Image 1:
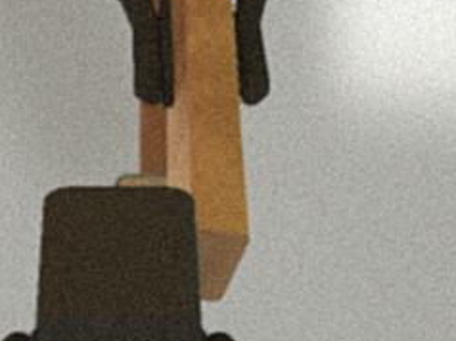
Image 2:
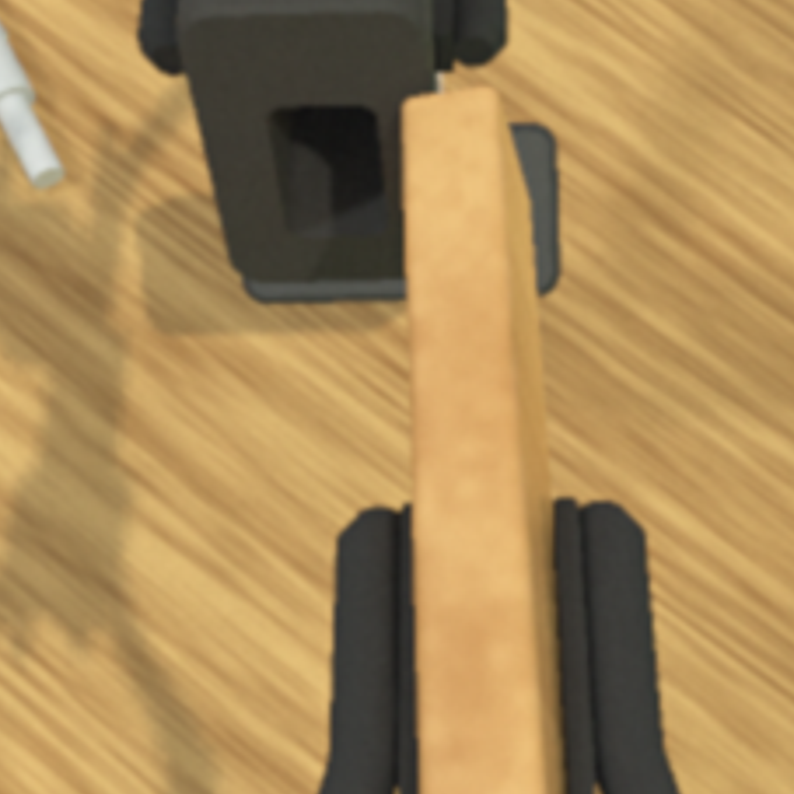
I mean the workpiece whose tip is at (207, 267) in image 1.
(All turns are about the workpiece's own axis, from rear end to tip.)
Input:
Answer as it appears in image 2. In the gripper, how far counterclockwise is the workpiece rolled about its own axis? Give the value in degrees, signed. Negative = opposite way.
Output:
10
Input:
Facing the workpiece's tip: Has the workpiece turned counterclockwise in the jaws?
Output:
No
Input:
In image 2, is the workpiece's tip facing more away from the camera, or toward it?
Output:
Away
